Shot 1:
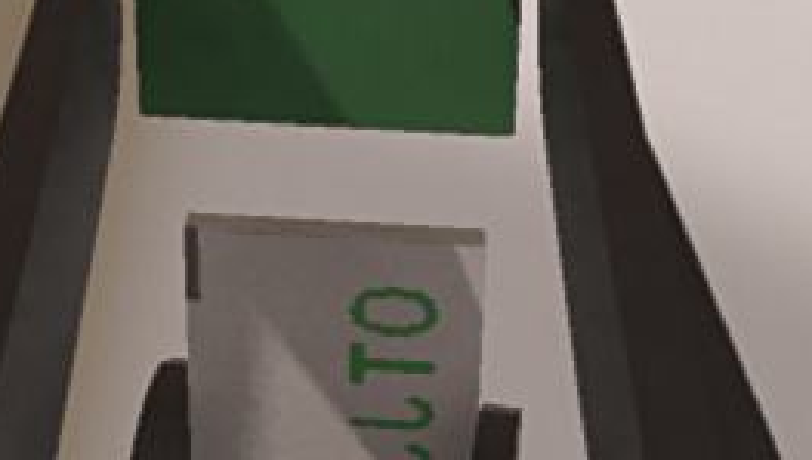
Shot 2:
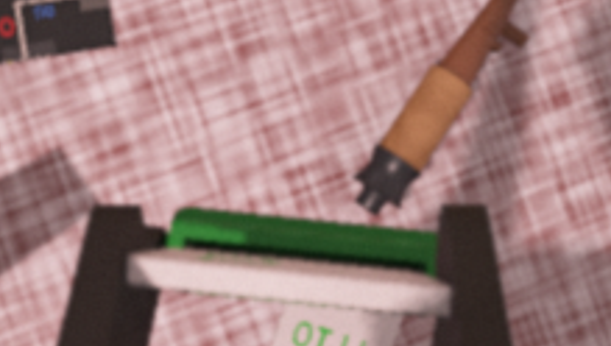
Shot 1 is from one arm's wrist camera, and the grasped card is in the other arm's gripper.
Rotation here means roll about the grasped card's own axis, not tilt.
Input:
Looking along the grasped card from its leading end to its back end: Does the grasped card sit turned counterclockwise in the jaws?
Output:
Yes
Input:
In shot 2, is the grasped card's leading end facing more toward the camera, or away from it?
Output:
Away
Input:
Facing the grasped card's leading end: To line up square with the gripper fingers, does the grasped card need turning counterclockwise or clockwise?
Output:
Clockwise
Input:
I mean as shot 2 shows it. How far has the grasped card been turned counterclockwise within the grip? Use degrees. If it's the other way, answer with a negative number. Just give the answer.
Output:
-6
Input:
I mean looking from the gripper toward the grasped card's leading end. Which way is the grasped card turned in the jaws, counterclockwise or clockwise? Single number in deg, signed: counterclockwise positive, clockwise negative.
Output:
-6
